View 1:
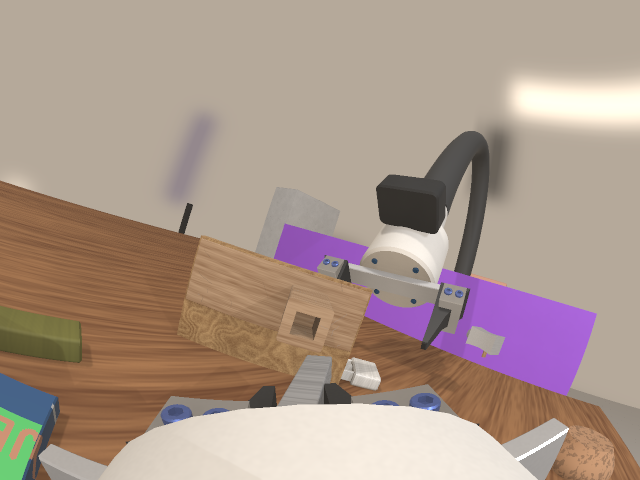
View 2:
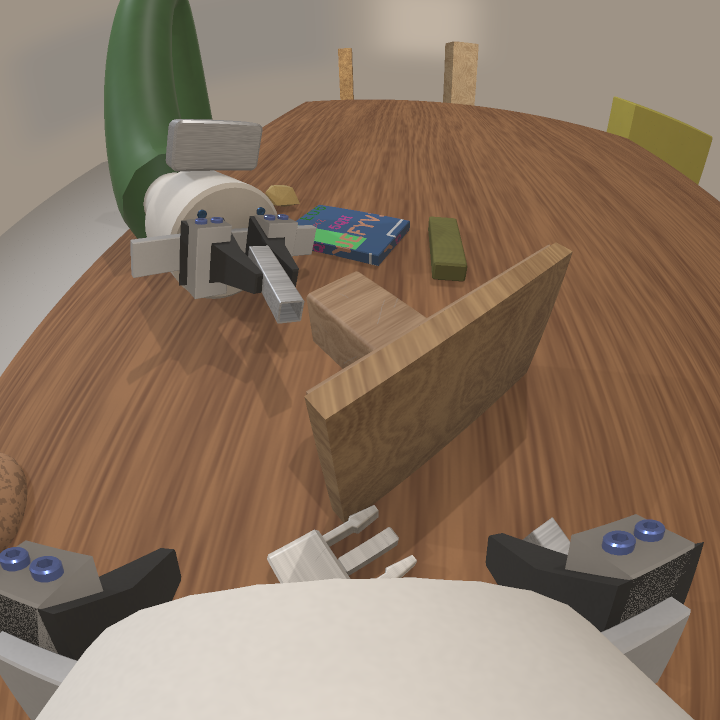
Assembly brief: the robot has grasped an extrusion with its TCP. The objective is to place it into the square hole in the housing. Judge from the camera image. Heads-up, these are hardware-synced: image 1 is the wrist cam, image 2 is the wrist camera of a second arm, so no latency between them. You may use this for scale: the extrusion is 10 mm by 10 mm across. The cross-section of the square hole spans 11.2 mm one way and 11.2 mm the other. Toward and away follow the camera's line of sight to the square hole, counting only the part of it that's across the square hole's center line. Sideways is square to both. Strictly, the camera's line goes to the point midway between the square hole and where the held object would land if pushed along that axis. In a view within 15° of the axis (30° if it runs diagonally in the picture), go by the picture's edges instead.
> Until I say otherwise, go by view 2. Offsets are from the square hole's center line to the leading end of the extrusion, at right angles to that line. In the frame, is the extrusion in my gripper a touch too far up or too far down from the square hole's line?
down
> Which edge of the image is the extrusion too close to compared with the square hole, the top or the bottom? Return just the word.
bottom
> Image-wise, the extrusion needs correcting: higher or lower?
Higher
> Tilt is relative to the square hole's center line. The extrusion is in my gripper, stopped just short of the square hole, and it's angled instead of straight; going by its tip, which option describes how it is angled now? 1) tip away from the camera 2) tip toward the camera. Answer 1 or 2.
2
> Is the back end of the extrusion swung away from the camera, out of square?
Yes
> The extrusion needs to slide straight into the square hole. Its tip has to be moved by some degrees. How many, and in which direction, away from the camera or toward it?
6 degrees, away from the camera.
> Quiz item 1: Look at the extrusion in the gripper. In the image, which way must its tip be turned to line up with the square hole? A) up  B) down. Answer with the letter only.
A
